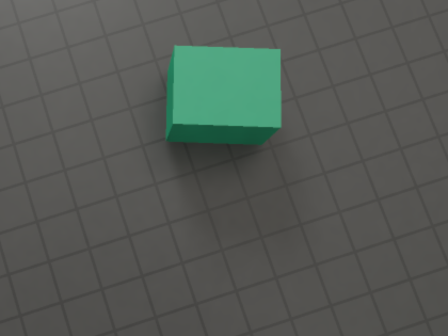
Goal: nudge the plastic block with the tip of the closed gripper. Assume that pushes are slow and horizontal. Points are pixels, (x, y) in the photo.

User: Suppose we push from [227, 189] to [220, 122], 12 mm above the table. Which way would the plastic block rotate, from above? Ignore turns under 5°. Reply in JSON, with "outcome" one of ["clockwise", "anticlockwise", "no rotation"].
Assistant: {"outcome": "no rotation"}
